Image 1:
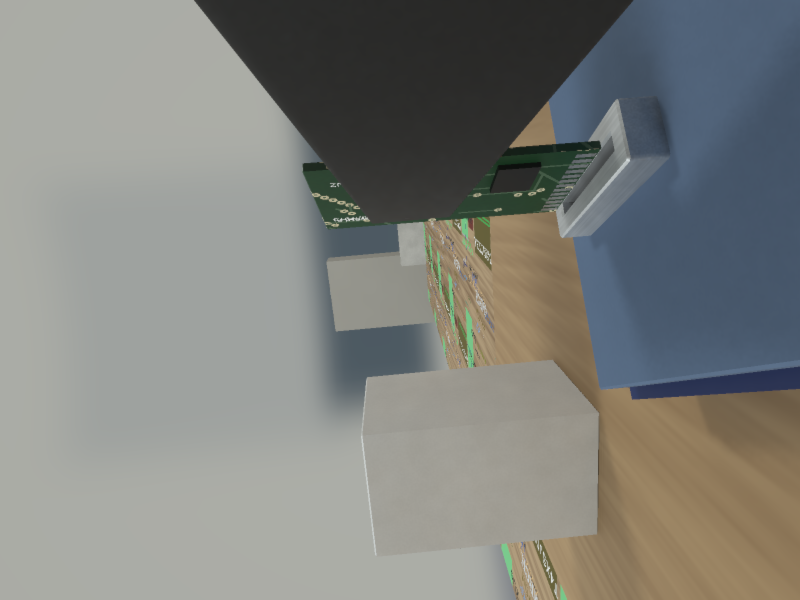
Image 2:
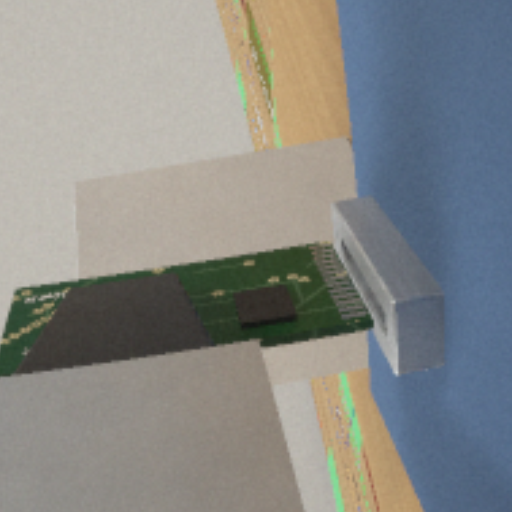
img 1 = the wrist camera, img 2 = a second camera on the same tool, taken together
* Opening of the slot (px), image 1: (583, 180)
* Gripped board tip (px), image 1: (575, 180)
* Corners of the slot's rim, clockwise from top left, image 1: (610, 134), (613, 149), (562, 214), (560, 202)
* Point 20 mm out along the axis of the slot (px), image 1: (484, 188)
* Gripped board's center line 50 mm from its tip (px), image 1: (328, 199)
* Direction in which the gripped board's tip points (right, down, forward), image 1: [1.00, -0.08, 0.02]
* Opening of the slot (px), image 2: (360, 280)
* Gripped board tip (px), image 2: (350, 280)
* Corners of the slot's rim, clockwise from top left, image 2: (338, 234), (385, 316), (386, 335), (339, 250)
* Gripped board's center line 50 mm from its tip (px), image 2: (21, 330)
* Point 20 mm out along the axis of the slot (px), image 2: (229, 303)
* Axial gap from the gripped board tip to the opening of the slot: 0.001 m
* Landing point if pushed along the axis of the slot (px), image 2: (359, 279)
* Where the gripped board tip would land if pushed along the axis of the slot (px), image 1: (582, 180)
